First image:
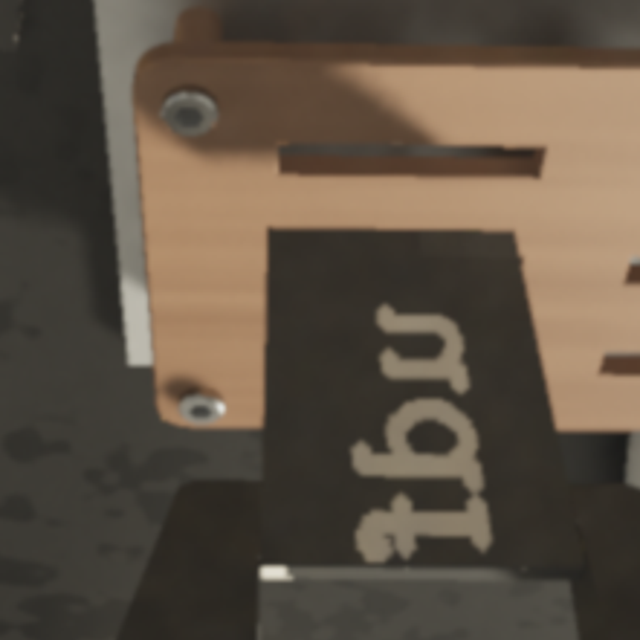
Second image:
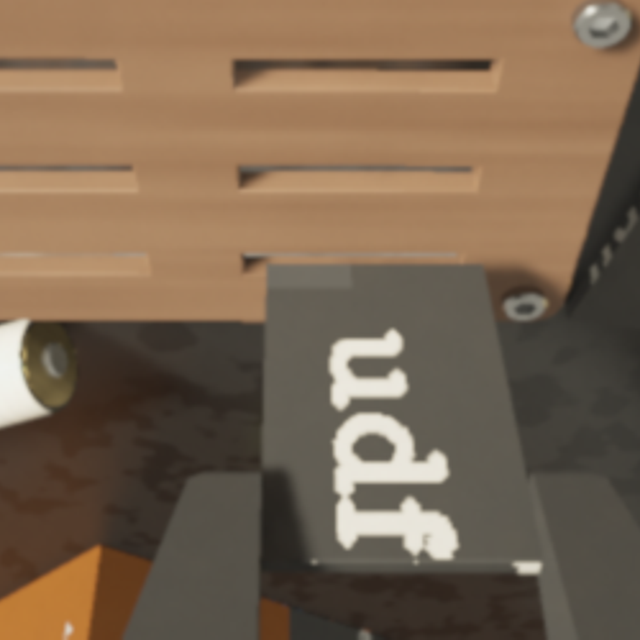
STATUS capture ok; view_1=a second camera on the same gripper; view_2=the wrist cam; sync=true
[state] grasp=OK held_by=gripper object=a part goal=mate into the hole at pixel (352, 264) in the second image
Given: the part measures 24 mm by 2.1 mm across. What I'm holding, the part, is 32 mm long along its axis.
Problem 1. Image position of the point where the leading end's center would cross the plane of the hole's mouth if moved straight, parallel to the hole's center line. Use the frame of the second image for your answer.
(371, 236)

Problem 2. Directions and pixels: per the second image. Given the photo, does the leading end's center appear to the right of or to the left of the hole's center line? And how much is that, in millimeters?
2.5 mm right

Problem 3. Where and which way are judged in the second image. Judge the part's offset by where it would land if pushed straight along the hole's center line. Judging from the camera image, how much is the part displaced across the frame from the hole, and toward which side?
2.5 mm toward the right

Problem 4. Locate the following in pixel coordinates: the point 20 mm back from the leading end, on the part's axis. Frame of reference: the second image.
(389, 435)

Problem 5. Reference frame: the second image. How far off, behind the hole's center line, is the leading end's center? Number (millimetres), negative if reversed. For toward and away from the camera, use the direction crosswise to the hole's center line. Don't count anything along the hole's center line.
-5.3

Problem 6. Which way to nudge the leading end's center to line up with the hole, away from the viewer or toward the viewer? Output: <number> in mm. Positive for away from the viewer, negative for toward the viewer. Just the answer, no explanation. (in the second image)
5.3

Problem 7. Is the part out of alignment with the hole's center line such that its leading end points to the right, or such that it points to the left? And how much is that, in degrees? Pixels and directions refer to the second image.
0 degrees

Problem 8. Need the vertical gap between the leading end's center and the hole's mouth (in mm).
4.4

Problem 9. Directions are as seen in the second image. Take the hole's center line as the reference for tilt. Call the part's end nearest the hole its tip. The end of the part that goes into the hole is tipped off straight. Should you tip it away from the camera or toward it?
toward

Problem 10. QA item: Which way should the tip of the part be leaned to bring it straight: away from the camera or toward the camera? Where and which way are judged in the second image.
The tip should be leaned 3° toward the camera.

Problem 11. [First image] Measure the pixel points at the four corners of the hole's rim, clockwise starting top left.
(278, 143), (545, 147), (539, 177), (277, 174)

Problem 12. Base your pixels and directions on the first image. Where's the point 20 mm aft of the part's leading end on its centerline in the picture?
(407, 424)

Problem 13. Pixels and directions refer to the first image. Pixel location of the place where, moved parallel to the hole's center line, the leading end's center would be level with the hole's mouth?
(386, 201)

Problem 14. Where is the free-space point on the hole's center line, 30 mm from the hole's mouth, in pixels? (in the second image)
(367, 527)

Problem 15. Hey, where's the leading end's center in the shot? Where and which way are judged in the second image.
(373, 268)

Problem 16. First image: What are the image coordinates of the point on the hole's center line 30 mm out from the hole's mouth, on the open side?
(449, 437)

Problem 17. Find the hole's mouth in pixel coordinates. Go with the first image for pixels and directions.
(410, 160)

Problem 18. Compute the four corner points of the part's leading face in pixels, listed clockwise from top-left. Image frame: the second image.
(266, 261), (482, 261), (480, 274), (266, 274)

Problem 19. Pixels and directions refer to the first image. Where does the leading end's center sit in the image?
(389, 234)
